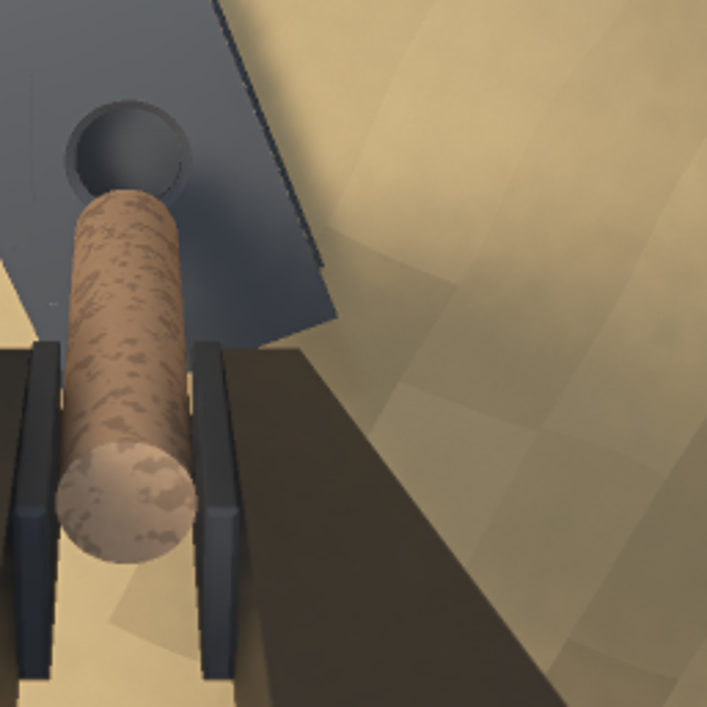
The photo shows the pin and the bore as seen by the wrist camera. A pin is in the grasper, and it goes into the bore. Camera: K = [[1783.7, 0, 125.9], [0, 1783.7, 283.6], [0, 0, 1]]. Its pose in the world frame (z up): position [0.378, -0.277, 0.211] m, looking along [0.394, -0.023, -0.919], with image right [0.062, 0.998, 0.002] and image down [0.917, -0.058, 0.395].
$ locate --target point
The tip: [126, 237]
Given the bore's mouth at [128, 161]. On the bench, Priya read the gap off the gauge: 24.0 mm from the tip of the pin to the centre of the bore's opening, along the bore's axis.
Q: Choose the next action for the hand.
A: It's lined up and straight, so push it straight in.
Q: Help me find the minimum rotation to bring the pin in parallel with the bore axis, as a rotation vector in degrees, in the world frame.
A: [0, 0, 0]
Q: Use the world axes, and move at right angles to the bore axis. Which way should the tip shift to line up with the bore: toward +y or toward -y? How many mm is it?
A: +y, 0.3 mm
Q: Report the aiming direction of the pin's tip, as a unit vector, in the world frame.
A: [0.00, 0.00, -1.00]
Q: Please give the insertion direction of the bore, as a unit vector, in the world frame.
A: [0.00, 0.00, -1.00]
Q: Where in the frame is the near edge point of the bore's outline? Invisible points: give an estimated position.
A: [127, 110]
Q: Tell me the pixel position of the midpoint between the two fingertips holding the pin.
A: [126, 415]
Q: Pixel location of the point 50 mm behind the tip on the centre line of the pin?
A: [126, 479]
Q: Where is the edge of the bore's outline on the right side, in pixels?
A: [181, 161]
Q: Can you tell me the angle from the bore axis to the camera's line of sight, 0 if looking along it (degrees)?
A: 19°
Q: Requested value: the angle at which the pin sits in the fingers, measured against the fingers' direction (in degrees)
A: 0°
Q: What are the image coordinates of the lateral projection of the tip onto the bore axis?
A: [128, 239]
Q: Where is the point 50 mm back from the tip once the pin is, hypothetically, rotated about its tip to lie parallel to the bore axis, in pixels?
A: [127, 479]
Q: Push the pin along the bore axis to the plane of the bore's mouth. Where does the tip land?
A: [125, 160]
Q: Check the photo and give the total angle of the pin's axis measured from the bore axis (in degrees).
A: 0°
